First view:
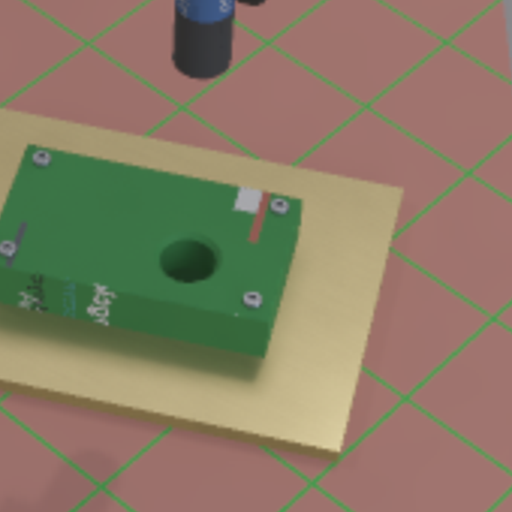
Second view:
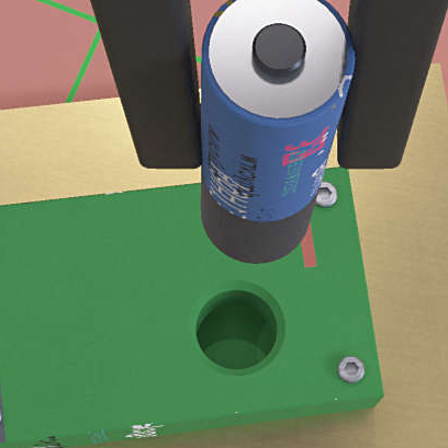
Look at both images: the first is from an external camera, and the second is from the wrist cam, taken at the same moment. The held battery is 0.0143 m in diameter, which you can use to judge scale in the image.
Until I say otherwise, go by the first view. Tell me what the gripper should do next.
It's lined up and straight, so guide it straight in.
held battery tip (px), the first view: (201, 59)
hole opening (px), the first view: (188, 257)
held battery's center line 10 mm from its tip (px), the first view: (203, 29)
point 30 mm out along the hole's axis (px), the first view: (192, 179)
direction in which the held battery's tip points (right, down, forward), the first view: [-0.05, 0.69, 0.72]
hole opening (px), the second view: (236, 327)
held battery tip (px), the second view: (255, 211)
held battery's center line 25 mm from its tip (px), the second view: (265, 145)
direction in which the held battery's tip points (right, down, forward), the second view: [-0.05, 0.22, 0.97]
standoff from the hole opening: 73.0 mm
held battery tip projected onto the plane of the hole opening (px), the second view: (238, 328)
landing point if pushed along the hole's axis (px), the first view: (189, 258)
